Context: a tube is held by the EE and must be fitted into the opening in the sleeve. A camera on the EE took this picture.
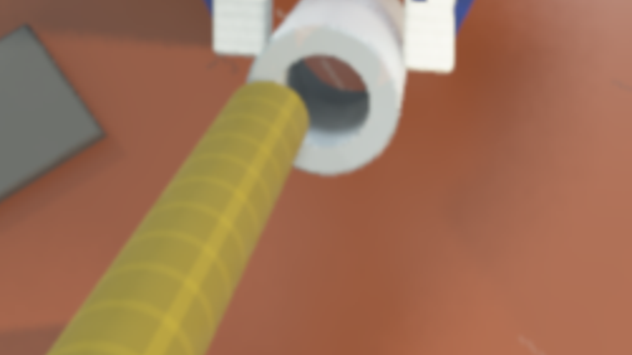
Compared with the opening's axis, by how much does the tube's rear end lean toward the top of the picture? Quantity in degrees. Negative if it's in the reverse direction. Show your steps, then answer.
Leading end at (267, 120)
50 mm back along its center line: (192, 248)
If it were straight, that would be at (207, 221)
The difference has a component of 27.4 px toward the bottom of the picture
At about 10.9 px/mm, that's 27.4 / 10.9 = 2.5 mm
Its rear end leans asin(2.5 / 50) = 3° that way, so its leading end points toward the top of the picture
Answer: -3

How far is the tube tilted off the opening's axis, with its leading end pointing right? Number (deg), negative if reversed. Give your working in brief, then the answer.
Leading end at (267, 120)
50 mm back along its center line: (192, 248)
If it were straight, that would be at (207, 221)
The difference has a component of 18.2 px left
At about 11.48 px/mm, that's 18.2 / 11.48 = 1.6 mm
Its rear end leans asin(1.6 / 50) = 2° that way, so its leading end points right
Answer: +2

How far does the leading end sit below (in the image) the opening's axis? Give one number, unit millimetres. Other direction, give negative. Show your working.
Leading end at (267, 120), opening at (323, 101)
Gap along the axis ≈ 0.4 mm
Pushed straight in, it lands at (267, 119)
Its miss has a component of 16.8 px toward the bottom of the picture
Scale that way ≈ 8.39 px/mm
Offset = 16.8 / 8.39 = 2.0 mm
Answer: +2.0

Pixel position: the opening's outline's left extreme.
(275, 102)

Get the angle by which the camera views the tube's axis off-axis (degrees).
16
